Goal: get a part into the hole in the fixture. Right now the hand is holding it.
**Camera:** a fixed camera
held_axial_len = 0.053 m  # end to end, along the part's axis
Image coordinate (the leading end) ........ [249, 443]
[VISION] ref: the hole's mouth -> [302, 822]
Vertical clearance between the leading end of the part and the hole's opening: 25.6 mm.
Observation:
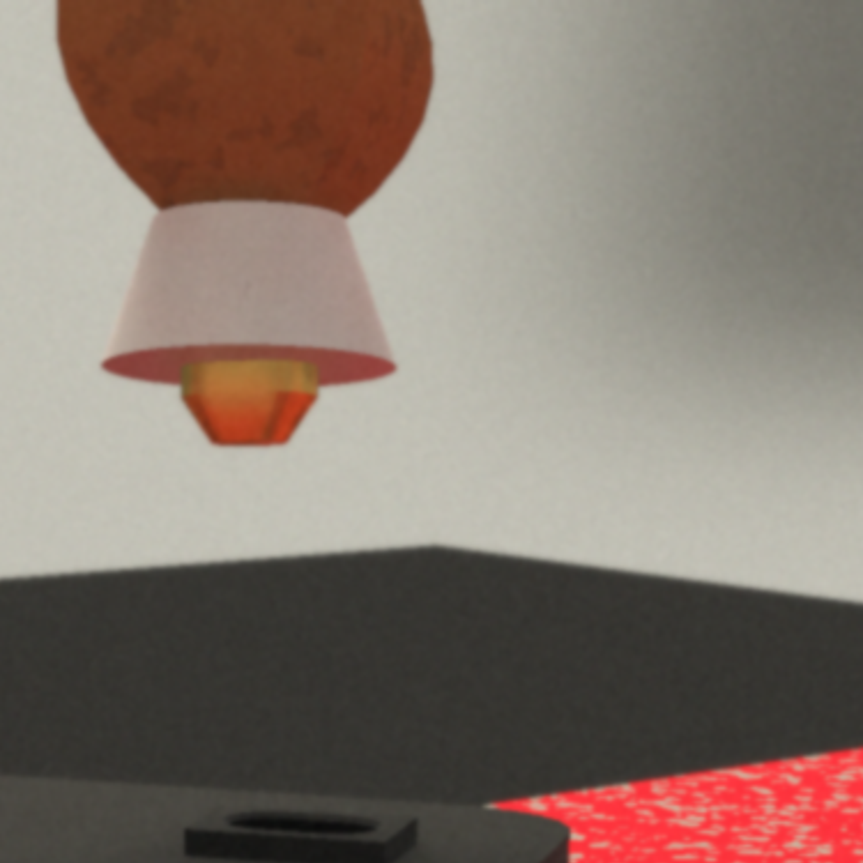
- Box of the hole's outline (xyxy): [228, 812, 377, 833]
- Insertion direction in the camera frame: [-0.03, 0.98, 0.18]
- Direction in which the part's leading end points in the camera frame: [0.00, 1.00, -0.03]
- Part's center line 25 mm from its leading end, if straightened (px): [255, 77]
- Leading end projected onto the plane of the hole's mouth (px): [242, 805]

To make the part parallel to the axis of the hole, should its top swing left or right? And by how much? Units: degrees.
Right, 1 deg

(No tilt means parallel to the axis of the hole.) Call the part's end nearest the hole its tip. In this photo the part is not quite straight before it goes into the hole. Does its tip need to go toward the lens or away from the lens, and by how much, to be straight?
Away from the lens, 12°

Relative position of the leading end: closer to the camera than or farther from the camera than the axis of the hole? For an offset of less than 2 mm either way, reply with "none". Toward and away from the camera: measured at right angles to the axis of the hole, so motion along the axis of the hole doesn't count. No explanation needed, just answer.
Farther

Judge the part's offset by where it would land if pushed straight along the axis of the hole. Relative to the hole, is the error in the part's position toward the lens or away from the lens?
Away from the lens
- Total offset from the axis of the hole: 7.5 mm
